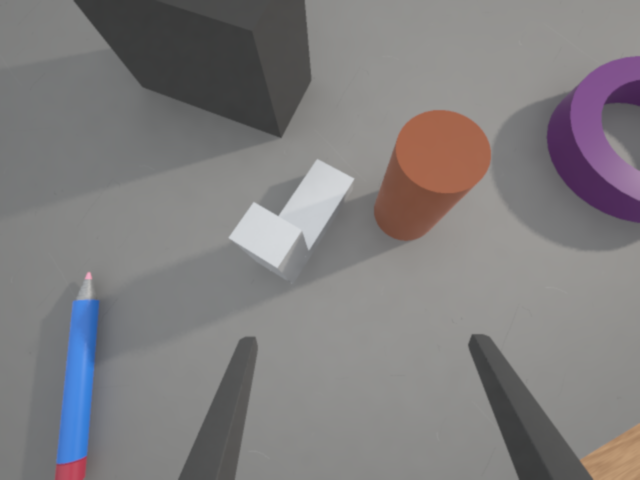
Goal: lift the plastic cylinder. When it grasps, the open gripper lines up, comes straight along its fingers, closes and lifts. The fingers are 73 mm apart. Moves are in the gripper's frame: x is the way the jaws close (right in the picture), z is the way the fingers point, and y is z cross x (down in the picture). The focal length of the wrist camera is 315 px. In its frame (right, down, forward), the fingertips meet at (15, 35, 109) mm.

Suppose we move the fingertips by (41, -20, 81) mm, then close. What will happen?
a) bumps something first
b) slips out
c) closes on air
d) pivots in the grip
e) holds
e

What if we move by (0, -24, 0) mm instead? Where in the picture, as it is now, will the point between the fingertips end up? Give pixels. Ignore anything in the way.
(365, 290)

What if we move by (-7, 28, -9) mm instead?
(342, 409)

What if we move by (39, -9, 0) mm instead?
(482, 322)

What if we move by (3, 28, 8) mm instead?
(363, 368)

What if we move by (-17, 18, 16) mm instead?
(316, 336)

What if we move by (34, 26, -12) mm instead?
(459, 415)

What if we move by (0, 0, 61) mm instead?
(350, 239)

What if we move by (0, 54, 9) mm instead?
(355, 399)
